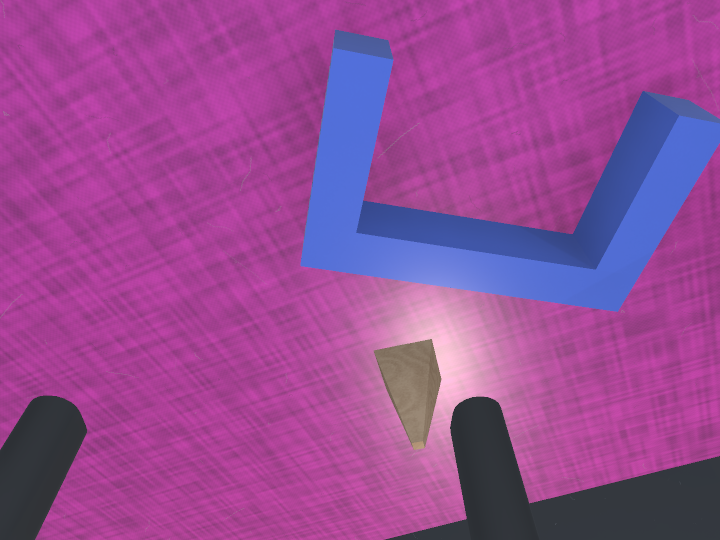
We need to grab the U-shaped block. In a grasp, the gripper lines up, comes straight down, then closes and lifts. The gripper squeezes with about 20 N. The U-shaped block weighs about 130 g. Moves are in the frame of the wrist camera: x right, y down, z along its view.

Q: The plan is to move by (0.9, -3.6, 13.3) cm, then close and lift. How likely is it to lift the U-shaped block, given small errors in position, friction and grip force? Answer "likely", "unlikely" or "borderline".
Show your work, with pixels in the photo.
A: Open fingertips: (259, 252) and (419, 254)
Their height above the table: 1.1 cm
Way in: a finger hits the U-shaped block at (423, 283).
Answer: unlikely

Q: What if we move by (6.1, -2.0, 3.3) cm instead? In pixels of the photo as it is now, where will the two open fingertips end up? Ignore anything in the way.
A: (395, 301) and (669, 303)

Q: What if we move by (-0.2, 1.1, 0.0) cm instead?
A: (73, 479) and (441, 478)

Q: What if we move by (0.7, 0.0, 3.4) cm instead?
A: (180, 381) and (456, 382)

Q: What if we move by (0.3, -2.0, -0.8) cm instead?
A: (77, 319) and (476, 322)

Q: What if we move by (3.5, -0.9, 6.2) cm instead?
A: (303, 331) and (530, 333)

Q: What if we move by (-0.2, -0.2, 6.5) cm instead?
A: (184, 353) and (409, 354)
